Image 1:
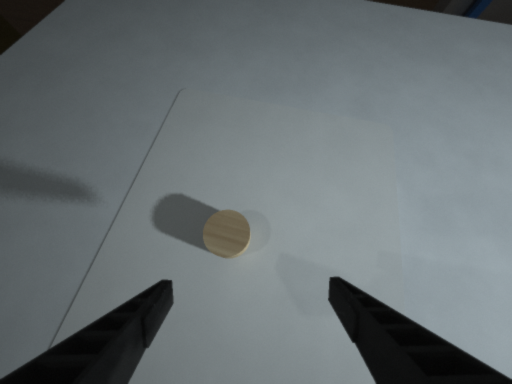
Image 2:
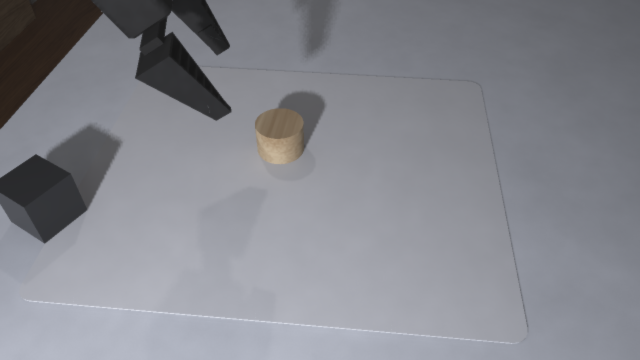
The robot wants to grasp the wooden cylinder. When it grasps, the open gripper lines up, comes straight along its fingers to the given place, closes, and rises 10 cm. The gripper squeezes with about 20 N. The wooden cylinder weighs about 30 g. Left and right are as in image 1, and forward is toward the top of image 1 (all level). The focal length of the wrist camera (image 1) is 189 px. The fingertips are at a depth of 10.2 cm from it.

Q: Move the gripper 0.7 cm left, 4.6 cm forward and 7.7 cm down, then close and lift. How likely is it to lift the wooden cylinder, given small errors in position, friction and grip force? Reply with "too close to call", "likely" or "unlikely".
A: likely

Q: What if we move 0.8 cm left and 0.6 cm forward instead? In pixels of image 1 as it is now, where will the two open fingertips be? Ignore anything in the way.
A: (160, 278) and (312, 275)

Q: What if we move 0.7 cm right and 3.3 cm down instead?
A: (201, 285) and (320, 283)
